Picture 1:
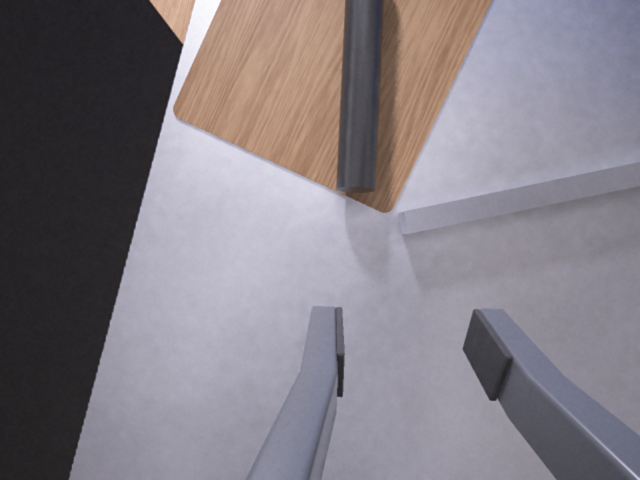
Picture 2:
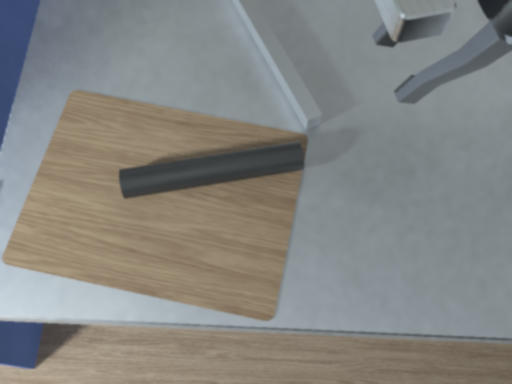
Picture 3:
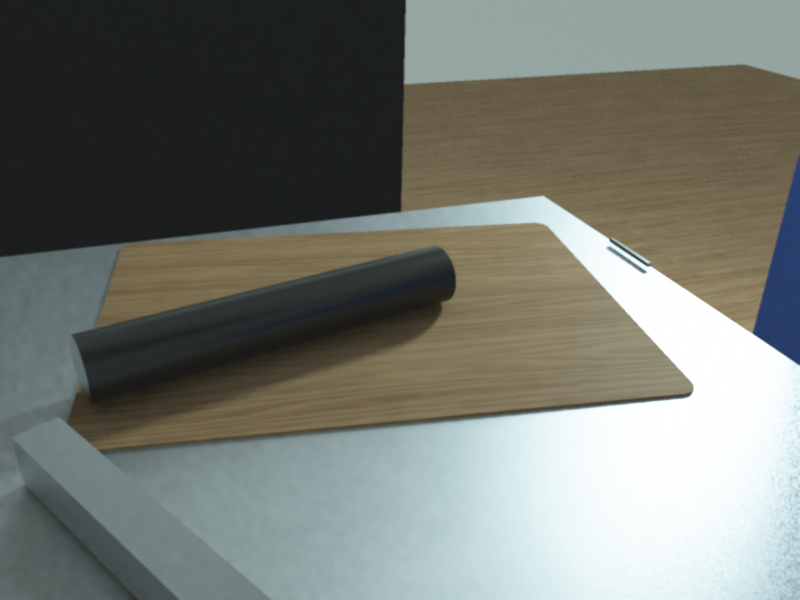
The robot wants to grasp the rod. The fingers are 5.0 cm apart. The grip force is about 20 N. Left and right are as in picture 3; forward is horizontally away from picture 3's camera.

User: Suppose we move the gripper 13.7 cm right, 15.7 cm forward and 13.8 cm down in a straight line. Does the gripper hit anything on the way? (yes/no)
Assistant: yes
